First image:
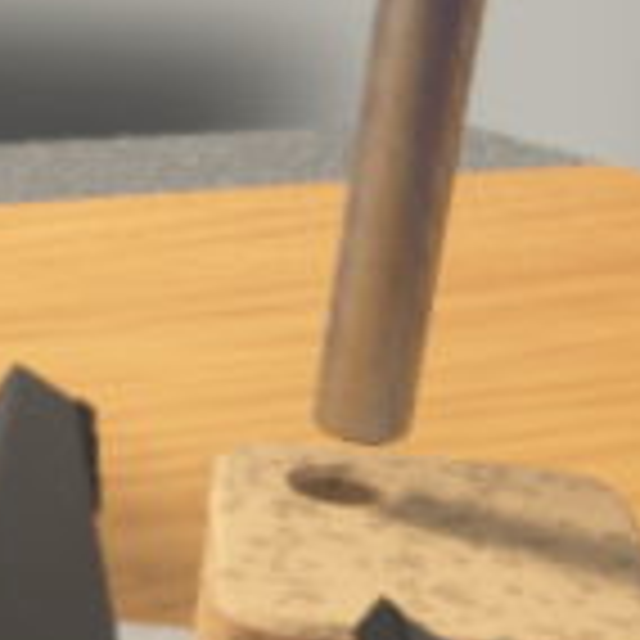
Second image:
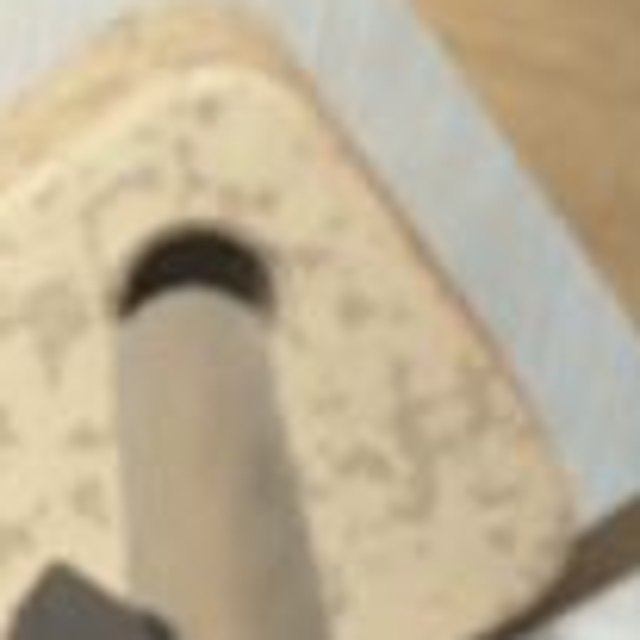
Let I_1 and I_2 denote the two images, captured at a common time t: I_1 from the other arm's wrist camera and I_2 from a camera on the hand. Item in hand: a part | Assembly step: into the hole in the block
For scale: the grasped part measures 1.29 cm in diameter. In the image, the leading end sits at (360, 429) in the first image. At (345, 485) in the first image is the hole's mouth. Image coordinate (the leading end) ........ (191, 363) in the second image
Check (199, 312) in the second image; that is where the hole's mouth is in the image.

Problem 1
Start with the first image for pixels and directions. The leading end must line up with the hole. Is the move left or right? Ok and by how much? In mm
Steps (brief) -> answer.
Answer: Leading end at (360, 429), hole at (345, 485)
Gap along the axis ≈ 8.7 mm
Pushed straight in, it lands at (351, 491)
Its miss has a component of 7.1 px right
Scale that way ≈ 7.64 px/mm
Offset = 7.1 / 7.64 = 0.9 mm
Answer: Left, 0.9 mm
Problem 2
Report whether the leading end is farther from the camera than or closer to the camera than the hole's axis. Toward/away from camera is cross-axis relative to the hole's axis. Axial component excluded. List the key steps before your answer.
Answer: The first image: leading end at (360, 429), hole at (345, 485)
The second image: leading end at (191, 363), hole at (199, 312)
Let g be the gap along the axis, d the offset away from the first image's camera, and s the offset to the right in the first image
s ≈ 0.9 mm
In the first image it looks 7.5 mm out along the axis: 0.94 g + 0.34 d = 7.5
In the second image it looks -1.5 mm across the axis (right is positive): 0.96 d + 0.3 s = -1.5
Solving: g = 8.6 mm, d = -1.8 mm
Answer: Closer
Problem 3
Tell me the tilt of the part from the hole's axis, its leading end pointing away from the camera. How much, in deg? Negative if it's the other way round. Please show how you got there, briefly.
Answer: If it were straight, the part would be seen about 72° from end-on
It's seen about 70° from end-on
Its rear end leans 72 - 70 = 2° closer to the camera, so its leading end points farther from the camera
Answer: 2
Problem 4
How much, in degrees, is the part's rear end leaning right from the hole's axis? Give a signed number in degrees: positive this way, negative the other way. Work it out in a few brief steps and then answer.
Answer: Leading end at (360, 429)
50 mm back along its center line: (423, 44)
If it were straight, that would be at (415, 42)
The difference has a component of 8.1 px right
At about 8.37 px/mm, that's 8.1 / 8.37 = 1.0 mm
Its rear end leans asin(1.0 / 50) = 1° that way, so its leading end points left
Answer: 1
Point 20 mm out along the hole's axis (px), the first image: (365, 341)
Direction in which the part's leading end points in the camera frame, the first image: [-0.08, 0.92, 0.39]
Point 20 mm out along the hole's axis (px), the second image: (216, 385)
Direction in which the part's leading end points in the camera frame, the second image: [0.04, -0.41, 0.91]
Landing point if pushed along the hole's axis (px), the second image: (185, 333)
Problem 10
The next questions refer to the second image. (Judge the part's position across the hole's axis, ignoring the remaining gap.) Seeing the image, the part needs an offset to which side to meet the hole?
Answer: The right
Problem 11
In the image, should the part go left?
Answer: No
